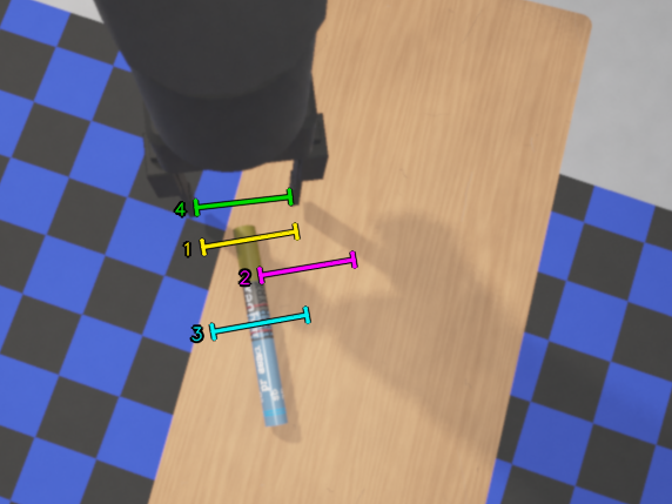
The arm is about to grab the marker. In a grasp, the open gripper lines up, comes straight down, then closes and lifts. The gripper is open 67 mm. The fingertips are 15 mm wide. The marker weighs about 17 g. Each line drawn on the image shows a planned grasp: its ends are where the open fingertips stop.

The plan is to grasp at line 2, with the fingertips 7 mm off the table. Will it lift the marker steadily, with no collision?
No
